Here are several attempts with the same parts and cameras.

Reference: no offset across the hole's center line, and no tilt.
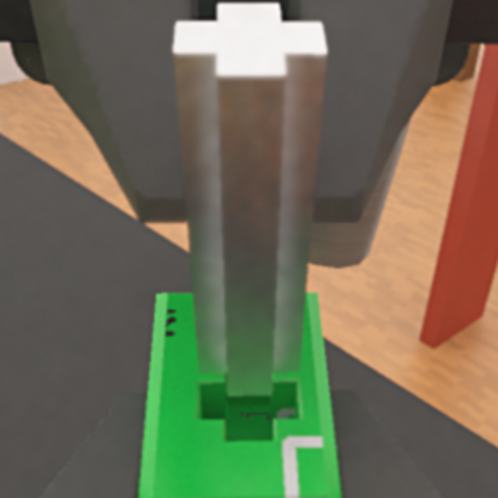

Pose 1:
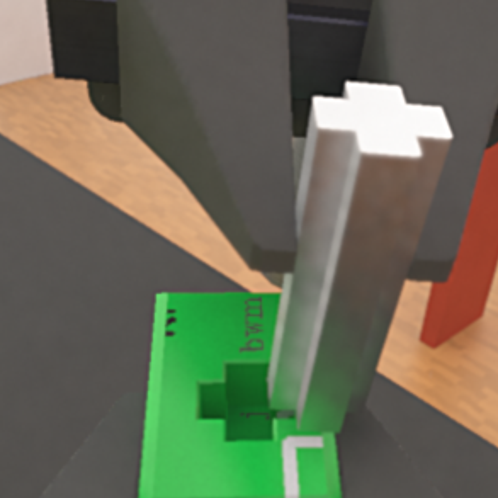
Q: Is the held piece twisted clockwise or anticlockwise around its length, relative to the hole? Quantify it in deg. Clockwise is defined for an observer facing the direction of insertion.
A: 0°
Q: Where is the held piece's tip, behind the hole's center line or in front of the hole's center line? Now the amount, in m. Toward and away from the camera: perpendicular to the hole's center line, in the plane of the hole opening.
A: Behind, 0.0008 m
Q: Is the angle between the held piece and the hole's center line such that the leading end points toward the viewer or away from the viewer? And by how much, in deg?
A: Toward, 2°
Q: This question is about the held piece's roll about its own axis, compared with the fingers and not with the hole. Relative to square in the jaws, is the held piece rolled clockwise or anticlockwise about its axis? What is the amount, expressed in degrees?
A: 0°
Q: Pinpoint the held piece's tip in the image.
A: (314, 395)
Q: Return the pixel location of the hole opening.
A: (248, 398)

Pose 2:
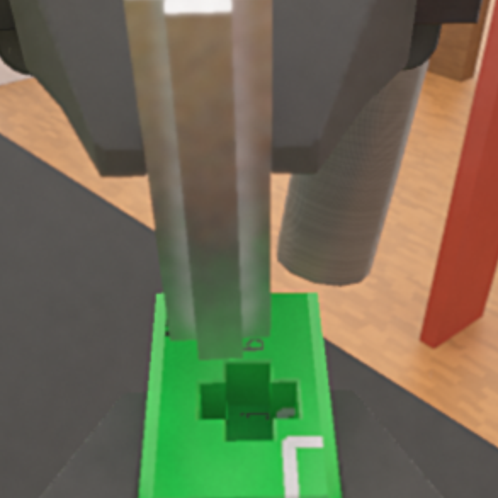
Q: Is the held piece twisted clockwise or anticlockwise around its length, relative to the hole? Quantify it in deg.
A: Anticlockwise, 1°
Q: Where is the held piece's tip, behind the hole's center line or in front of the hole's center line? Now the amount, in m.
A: Behind, 0.0045 m
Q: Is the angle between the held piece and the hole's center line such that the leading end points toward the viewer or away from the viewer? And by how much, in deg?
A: Toward, 3°
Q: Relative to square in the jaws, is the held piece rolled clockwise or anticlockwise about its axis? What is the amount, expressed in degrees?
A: Anticlockwise, 1°
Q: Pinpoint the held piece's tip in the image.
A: (220, 324)
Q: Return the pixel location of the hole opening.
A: (248, 398)

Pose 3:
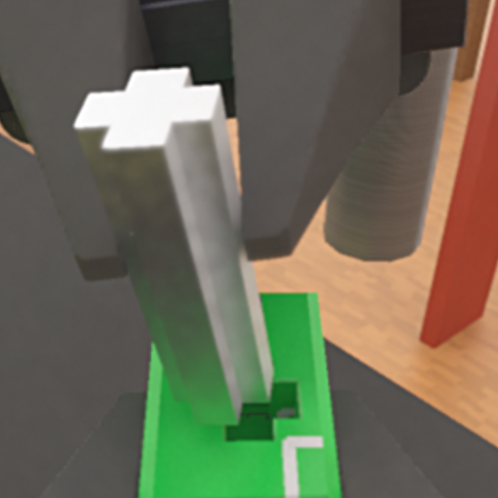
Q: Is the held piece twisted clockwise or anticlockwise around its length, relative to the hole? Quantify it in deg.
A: Clockwise, 8°
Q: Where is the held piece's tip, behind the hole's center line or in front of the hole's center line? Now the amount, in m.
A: Behind, 0.0002 m
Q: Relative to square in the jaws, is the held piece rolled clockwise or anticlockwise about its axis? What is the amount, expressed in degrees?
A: Clockwise, 8°
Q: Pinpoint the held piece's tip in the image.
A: (224, 386)
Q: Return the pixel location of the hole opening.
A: (248, 398)

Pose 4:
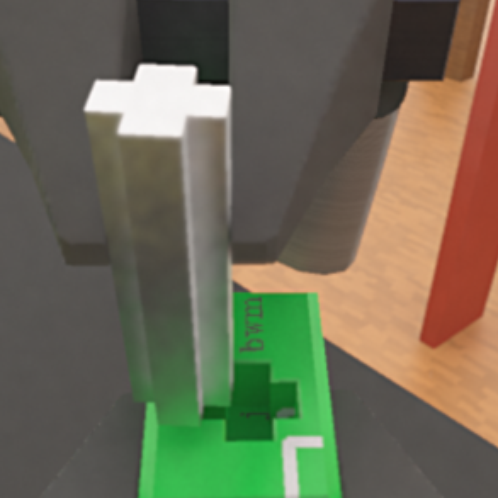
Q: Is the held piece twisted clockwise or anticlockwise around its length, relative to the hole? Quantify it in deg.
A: Clockwise, 4°
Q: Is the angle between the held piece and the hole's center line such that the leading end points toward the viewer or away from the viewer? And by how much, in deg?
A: Toward, 2°
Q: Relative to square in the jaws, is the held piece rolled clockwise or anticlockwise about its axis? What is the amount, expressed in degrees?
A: Clockwise, 4°
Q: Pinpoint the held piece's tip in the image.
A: (184, 388)
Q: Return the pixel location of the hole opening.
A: (248, 398)

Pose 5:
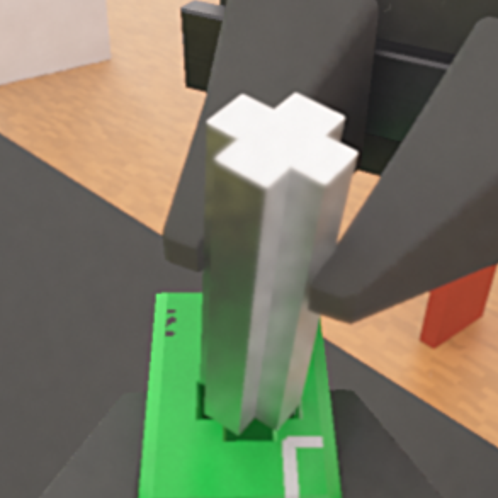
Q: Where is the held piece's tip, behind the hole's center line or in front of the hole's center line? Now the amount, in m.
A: In front, 0.0004 m
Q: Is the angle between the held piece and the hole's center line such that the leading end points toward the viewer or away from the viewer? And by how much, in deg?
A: Away, 5°
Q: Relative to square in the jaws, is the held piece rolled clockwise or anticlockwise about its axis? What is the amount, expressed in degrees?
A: Clockwise, 6°
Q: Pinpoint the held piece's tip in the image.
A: (249, 392)
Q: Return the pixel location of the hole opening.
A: (248, 398)

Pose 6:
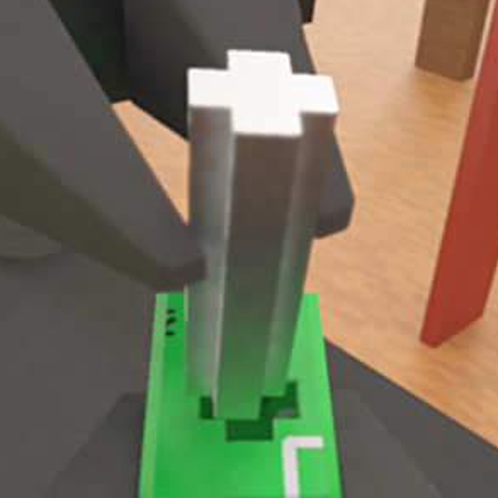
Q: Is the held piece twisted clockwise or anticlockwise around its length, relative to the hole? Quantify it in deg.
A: Anticlockwise, 2°
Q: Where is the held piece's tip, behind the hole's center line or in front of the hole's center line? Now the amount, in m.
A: In front, 0.0008 m
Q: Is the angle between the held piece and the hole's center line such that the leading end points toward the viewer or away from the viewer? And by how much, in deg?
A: Away, 2°
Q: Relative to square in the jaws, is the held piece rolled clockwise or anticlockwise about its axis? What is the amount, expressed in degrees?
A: Clockwise, 28°
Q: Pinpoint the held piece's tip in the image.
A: (233, 379)
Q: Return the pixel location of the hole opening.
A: (248, 398)

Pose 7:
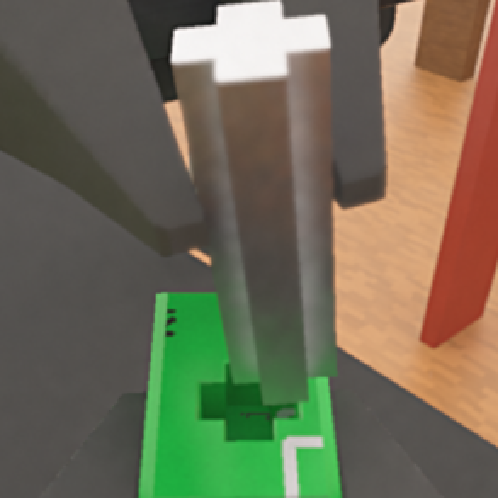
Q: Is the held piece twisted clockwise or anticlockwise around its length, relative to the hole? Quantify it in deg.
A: Clockwise, 1°
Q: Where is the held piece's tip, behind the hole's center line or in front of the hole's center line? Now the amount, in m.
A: In front, 0.0025 m
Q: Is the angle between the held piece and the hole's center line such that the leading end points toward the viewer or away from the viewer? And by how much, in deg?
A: Away, 1°
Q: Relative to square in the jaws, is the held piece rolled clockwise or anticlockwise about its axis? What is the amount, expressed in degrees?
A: Clockwise, 15°
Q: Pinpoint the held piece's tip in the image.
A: (284, 363)
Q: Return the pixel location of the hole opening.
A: (248, 398)
